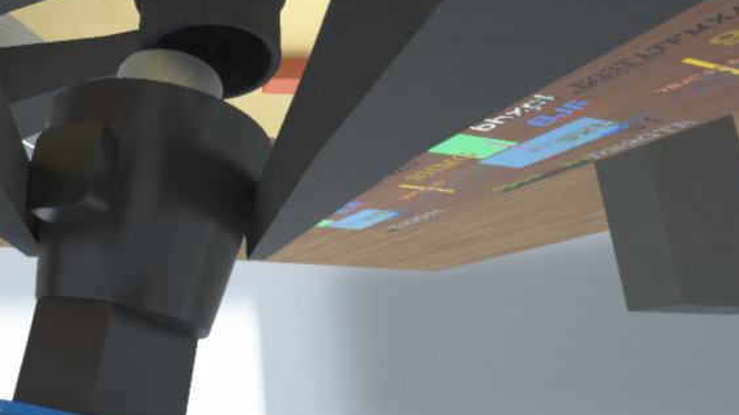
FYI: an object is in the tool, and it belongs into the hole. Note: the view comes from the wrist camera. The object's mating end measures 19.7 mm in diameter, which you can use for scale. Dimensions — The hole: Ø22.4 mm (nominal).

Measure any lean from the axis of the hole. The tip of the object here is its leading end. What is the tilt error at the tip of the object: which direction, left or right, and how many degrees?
Right, 8.0°

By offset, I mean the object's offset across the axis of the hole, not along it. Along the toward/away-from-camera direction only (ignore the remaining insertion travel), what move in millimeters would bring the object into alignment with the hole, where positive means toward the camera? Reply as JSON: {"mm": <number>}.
{"mm": 2.7}

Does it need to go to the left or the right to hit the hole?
right

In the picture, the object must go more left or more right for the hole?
More right

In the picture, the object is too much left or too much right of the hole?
Too much left
